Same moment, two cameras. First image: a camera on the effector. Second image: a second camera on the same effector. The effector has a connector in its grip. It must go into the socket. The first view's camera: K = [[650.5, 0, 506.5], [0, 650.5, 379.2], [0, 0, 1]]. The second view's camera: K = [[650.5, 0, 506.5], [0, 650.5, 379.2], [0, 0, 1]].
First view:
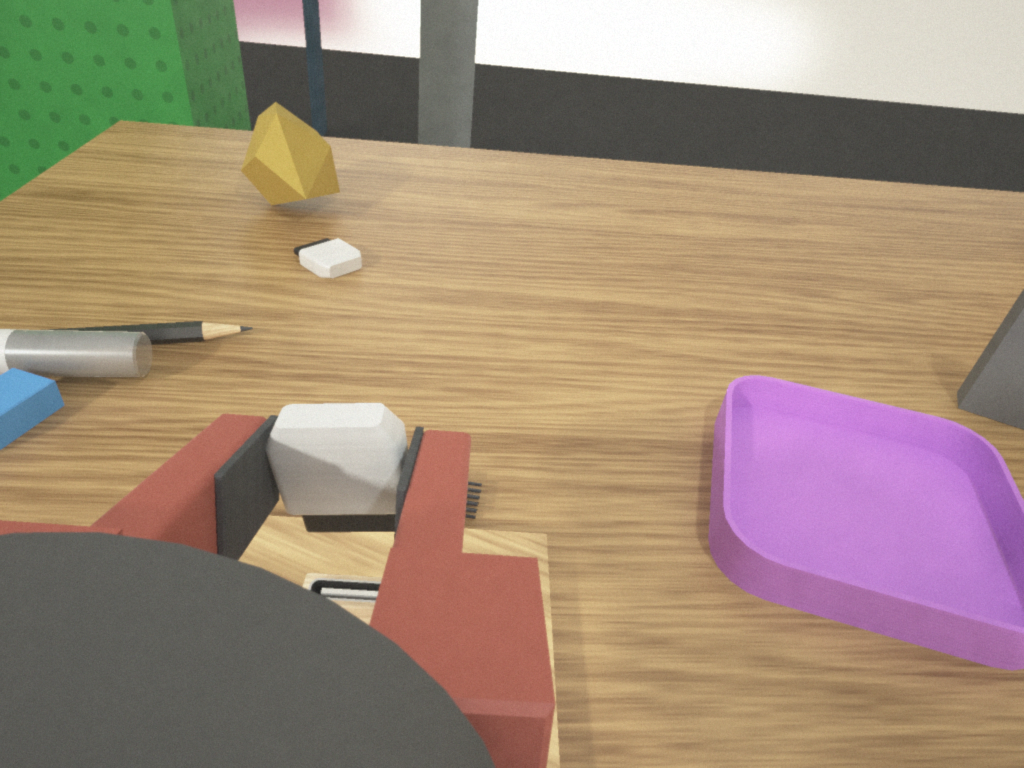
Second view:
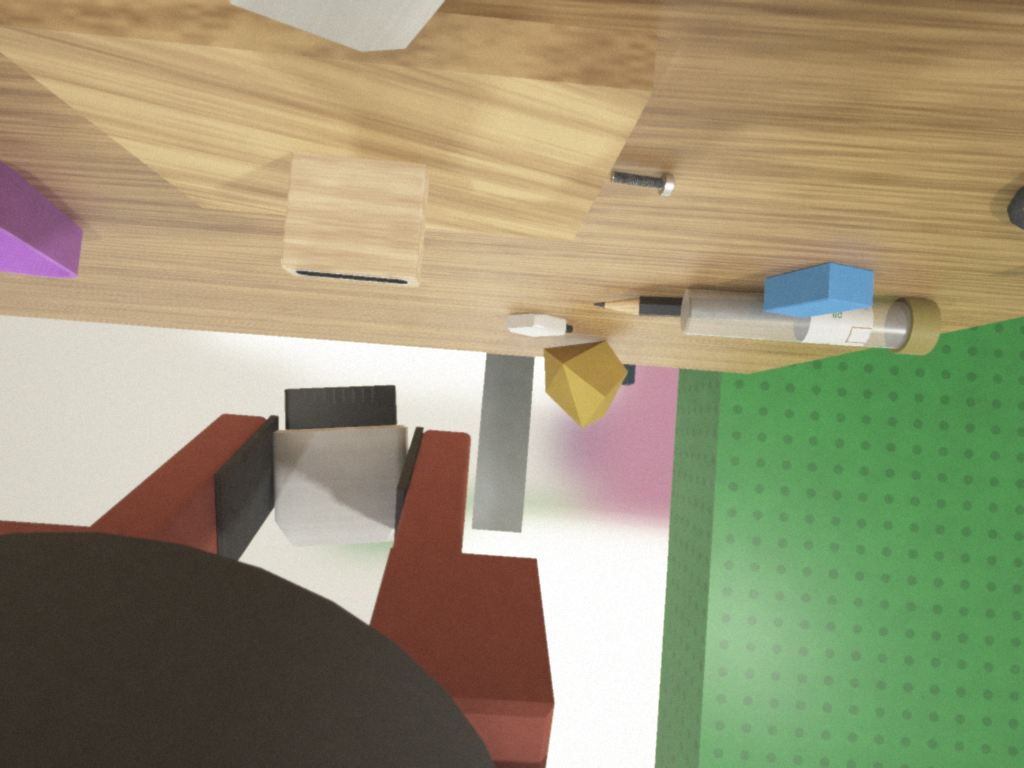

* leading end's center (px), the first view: [357, 525]
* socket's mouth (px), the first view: [359, 590]
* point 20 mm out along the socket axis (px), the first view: [356, 544]
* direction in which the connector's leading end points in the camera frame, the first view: [0.03, 0.81, 0.59]
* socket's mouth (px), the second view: [352, 277]
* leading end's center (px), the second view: [340, 387]
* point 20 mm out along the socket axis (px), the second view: [344, 360]
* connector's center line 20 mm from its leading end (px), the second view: [343, 471]
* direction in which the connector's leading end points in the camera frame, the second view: [-0.04, -1.00, 0.05]
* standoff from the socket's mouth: 26.4 mm
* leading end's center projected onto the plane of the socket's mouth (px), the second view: [351, 277]
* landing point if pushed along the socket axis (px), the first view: [361, 588]
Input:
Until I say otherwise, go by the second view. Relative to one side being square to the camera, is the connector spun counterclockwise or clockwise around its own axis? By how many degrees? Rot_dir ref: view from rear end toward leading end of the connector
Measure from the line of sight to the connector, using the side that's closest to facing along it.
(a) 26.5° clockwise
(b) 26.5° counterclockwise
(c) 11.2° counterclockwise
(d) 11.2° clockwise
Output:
c
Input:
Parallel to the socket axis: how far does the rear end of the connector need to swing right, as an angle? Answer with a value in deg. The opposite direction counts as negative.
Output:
-7.0
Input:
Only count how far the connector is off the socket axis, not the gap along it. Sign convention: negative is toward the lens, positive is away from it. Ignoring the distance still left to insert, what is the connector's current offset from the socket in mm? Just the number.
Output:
1.0
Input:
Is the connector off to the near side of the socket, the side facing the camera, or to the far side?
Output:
far
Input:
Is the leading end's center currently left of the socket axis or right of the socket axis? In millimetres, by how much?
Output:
0.2 mm left
